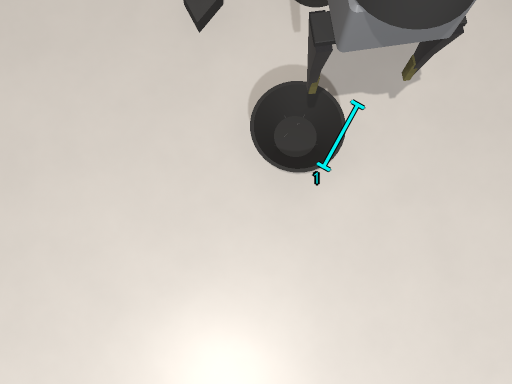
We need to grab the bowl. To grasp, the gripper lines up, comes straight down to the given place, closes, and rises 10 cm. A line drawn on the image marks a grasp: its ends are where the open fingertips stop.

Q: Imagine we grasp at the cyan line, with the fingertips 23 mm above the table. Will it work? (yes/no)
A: no
